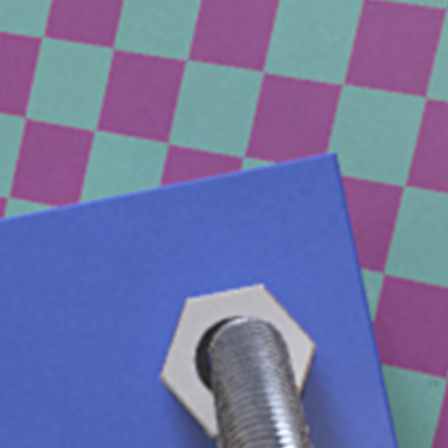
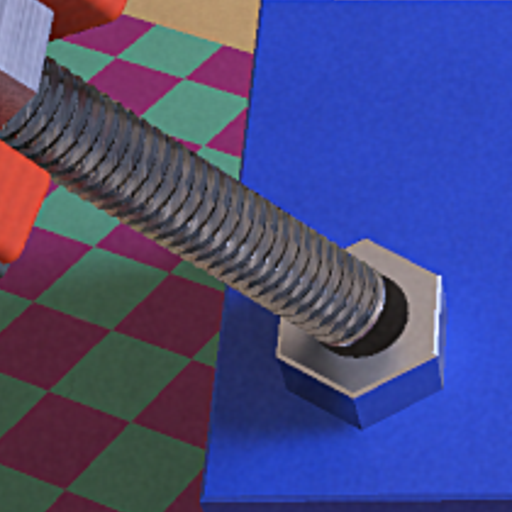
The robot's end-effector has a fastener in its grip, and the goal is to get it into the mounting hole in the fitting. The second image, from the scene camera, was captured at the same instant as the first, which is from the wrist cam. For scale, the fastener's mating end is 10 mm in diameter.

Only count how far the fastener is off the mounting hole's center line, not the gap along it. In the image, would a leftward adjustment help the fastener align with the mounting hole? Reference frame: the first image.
Yes
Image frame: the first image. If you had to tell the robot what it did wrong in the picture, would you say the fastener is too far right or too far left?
I'd say it's too far right.
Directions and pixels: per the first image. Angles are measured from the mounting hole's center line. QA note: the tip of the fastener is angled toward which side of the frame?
Left
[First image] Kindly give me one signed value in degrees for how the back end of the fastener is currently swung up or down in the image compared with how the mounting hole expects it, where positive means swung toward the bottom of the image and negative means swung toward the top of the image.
+33°
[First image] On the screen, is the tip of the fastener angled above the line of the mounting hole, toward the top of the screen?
Yes
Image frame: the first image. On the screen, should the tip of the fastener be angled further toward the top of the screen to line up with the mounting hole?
No
